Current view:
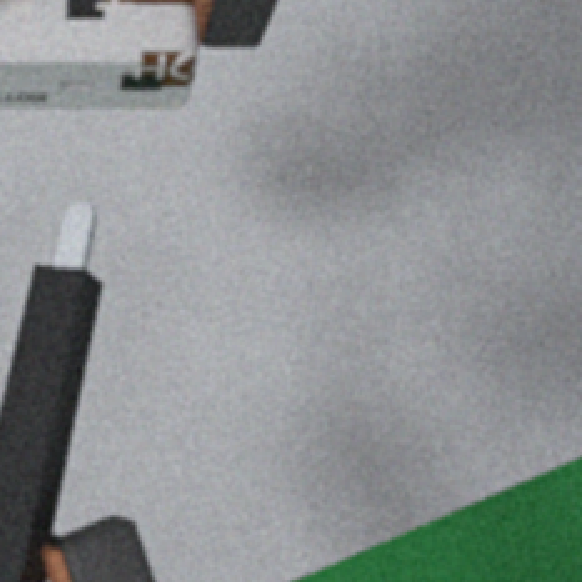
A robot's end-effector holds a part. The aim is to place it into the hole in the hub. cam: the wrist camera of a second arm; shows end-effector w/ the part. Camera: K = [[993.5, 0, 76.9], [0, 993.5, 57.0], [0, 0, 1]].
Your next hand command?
Tilt the part's rear end 12.1° to the right, pivoting on its leading end. Twist it 23.6° clockwise, as seen from its rear end. Shift the part 0.8 mm to the left and 2.9 mm toward the viewer. Then slide it straight in.

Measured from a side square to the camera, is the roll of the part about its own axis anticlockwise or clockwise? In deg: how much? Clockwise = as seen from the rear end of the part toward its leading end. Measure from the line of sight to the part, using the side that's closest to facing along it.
Can't tell exactly from this view: somewhere between 7.0° anticlockwise and 46.0° anticlockwise. I'd look again from closer, or from another side.

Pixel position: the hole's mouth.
(78, 85)

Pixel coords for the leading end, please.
(84, 205)

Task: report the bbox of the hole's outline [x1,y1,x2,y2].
[61, 81, 94, 89]

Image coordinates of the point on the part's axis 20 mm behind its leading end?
(51, 352)

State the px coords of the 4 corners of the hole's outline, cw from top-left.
(61, 81), (94, 81), (94, 89), (61, 89)

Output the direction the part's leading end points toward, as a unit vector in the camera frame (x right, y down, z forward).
[0.21, -0.87, 0.45]

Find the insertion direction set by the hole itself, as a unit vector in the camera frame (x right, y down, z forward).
[0.00, -0.88, 0.47]

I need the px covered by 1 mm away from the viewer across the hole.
3.2

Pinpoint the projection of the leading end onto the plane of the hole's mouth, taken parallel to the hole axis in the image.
(84, 94)
